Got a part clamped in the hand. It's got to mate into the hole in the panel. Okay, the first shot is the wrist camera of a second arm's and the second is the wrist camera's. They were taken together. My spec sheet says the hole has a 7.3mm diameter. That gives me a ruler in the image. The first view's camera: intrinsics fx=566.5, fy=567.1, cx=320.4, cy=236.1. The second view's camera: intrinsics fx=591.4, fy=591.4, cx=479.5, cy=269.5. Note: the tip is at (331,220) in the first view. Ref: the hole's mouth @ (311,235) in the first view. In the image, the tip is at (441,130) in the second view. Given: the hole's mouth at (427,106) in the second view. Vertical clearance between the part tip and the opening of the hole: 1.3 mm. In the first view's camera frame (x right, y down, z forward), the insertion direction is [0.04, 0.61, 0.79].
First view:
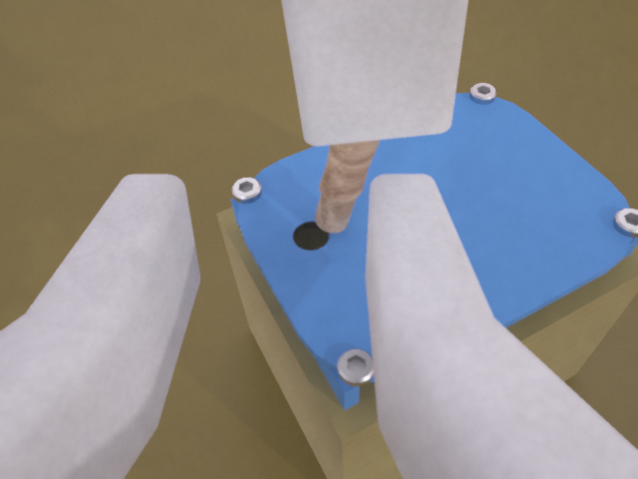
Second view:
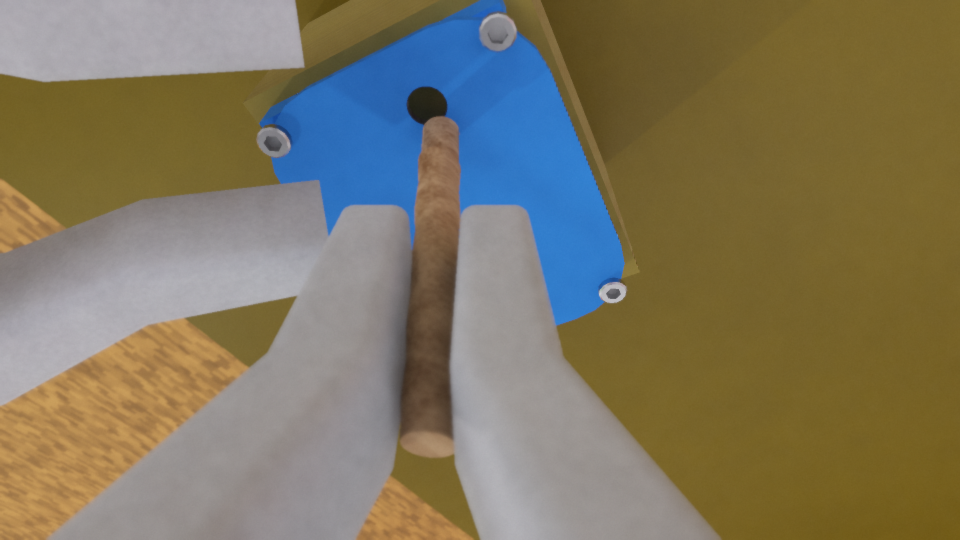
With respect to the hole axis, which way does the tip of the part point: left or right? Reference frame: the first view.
left

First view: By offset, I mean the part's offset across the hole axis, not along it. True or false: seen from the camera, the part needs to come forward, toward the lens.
True

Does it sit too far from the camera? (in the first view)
Yes.

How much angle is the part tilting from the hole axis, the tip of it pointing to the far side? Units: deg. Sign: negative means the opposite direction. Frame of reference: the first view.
-1

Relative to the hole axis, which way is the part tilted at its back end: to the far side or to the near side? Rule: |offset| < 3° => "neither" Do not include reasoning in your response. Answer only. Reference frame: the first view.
neither

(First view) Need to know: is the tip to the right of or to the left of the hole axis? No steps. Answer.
right
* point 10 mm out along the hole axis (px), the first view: (308,203)
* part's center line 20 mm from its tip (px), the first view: (353,147)
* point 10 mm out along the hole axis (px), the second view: (422,129)
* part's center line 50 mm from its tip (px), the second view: (432,366)
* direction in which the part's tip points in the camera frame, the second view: [-0.02, -0.78, 0.63]
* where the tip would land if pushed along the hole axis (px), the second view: (441,127)
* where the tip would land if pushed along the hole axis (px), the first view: (331,224)

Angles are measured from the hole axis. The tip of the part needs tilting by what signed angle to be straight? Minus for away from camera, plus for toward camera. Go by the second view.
-12°

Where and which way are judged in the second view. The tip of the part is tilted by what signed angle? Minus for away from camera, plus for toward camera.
+12°

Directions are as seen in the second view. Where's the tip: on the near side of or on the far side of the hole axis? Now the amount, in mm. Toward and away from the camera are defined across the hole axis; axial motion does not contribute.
far side, 3.6 mm

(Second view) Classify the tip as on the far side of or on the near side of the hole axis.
far side
